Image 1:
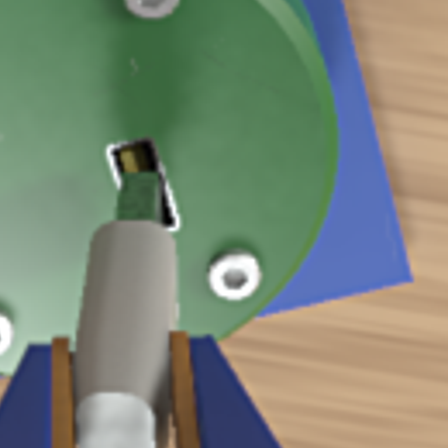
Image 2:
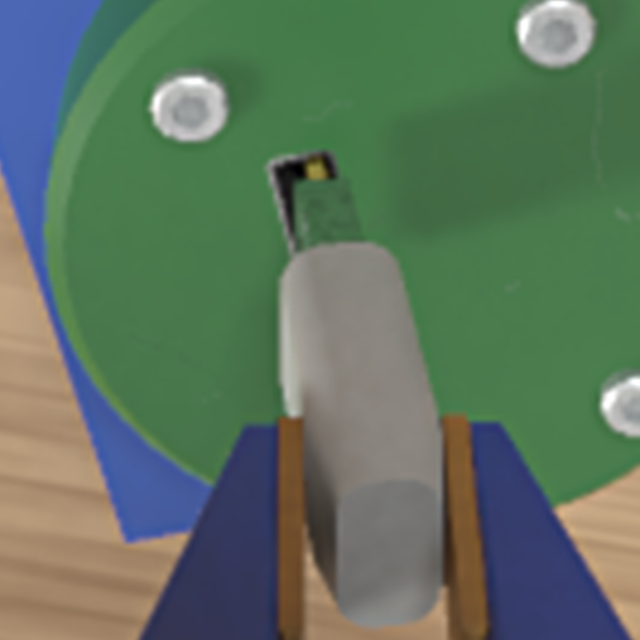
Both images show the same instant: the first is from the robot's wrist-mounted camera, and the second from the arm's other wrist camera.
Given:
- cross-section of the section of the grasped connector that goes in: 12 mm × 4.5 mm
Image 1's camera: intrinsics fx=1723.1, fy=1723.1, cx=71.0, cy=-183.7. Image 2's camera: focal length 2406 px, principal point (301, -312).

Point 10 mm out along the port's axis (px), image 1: (146, 234)
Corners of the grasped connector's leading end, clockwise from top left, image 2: (295, 179), (348, 175), (348, 297), (296, 301)
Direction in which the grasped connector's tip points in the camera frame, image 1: [0.10, -0.37, 0.92]
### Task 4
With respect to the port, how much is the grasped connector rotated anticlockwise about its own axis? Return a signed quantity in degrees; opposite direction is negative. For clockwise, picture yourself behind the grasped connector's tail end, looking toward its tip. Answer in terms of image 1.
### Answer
-13
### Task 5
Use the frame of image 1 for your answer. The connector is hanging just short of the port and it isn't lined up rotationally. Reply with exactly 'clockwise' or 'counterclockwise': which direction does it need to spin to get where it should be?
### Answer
counterclockwise
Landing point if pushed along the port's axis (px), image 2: (321, 208)
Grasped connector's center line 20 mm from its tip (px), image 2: (353, 387)
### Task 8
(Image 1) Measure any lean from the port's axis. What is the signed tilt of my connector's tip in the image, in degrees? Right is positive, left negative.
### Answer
6°
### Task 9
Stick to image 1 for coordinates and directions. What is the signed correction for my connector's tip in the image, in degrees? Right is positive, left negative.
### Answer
-6°
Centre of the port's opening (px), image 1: (143, 187)
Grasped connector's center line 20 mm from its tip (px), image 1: (129, 323)
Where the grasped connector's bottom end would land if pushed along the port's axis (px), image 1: (140, 194)
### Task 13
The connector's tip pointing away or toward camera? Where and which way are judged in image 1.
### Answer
toward
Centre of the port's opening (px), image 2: (316, 218)
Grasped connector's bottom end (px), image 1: (141, 214)
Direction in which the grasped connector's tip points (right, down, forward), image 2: [-0.11, -0.36, 0.93]
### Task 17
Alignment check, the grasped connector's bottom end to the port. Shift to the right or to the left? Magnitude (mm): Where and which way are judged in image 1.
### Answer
0.4 mm right
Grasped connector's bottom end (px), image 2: (322, 239)
